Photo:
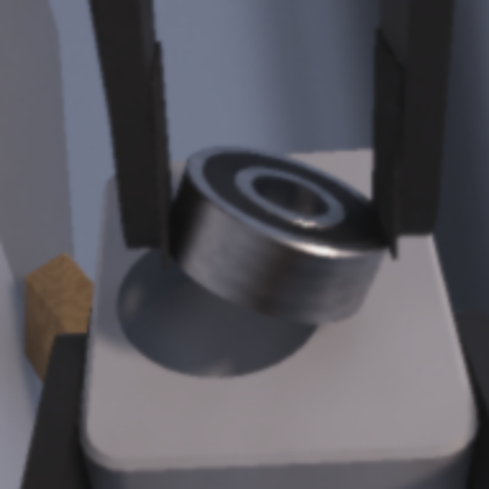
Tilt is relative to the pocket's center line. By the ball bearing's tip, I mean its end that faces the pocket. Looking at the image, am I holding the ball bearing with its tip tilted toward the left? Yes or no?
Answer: Yes
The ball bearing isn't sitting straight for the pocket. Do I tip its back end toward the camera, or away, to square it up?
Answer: Toward
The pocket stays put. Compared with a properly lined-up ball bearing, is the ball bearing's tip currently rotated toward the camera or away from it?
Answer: The tip is rotated 16.4° toward the camera.
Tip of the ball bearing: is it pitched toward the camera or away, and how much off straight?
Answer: Toward, 16.4°
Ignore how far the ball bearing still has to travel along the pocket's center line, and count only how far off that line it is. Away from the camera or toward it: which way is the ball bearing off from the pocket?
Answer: toward
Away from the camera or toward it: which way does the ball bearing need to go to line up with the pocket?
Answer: away
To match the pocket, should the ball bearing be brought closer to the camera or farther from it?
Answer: Farther
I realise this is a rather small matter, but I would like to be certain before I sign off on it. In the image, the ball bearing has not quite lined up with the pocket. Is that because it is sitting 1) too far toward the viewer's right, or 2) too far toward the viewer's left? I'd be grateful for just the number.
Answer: 1
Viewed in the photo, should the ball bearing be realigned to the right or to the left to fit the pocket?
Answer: Left
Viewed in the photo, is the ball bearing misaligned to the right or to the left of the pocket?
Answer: Right
